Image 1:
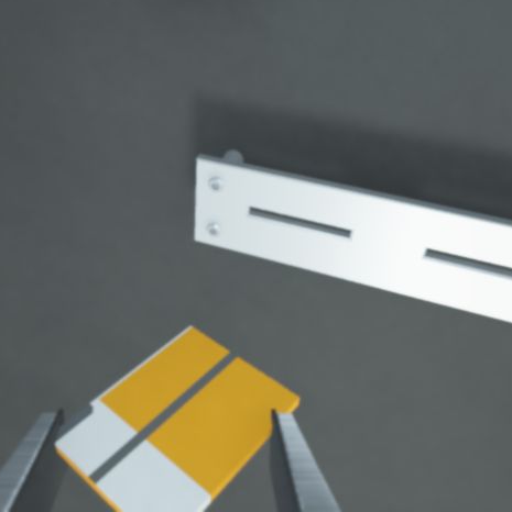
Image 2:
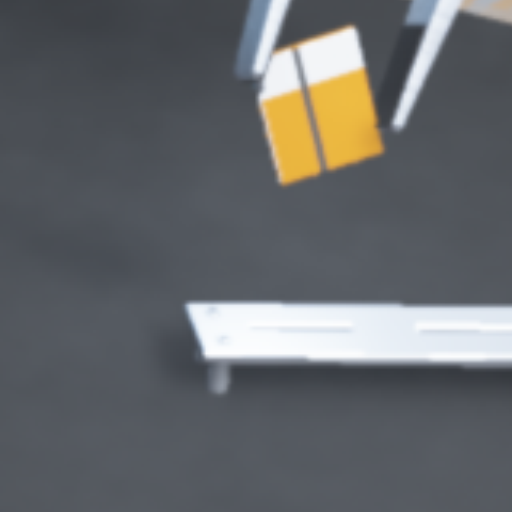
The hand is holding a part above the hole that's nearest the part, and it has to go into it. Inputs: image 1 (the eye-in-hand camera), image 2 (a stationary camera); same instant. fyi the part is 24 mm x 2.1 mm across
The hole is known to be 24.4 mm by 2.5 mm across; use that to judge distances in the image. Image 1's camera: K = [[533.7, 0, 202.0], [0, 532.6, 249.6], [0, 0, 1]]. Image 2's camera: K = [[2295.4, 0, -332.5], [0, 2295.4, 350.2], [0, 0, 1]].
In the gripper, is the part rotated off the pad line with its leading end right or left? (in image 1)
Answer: Right
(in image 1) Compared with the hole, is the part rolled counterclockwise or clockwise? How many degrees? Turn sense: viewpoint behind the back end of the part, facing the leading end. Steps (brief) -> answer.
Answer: Across its leading end, its midline runs from [191, 329] to [299, 400]
Matched to the hole, that would run from [191, 328] to [299, 401]
So it's rolled about 1° counterclockwise
Final answer: Counterclockwise, 1°
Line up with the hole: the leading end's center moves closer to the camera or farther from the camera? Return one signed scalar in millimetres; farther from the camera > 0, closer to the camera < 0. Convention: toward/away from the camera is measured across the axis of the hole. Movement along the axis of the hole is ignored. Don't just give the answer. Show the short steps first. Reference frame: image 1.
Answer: Image 1: leading end at [241, 362], hole at [297, 223]
Image 2: leading end at [330, 167], hole at [300, 326]
Let g be the gap along the axis, d the offset away from image 1's camera, and s the offset to the right in image 1
s ≈ 0.1 mm
In image 1 it looks 26.4 mm out along the axis: 0.59 g + 0.81 d = 26.4
In image 2 it looks 37.6 mm out along the axis: 0.88 g - 0.47 d + 0.07 s = 37.6
Solving: g = 43.3 mm, d = 1.1 mm
Final answer: -1.1
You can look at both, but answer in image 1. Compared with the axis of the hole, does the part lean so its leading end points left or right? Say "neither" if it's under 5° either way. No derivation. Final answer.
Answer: Right
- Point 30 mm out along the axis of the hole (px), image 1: [263, 308]
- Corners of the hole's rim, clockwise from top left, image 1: [248, 207], [351, 231], [349, 240], [247, 215]
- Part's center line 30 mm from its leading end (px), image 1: [111, 482]
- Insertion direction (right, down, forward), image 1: [0.35, -0.59, 0.73]
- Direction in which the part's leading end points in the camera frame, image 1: [0.66, -0.43, 0.61]
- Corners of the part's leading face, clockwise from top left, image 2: [279, 181], [380, 149], [383, 152], [281, 185]
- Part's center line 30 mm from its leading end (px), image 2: [303, 52]
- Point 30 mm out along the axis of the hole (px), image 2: [320, 216]
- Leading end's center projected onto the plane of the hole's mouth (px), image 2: [301, 329]
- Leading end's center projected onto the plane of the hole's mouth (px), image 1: [296, 226]
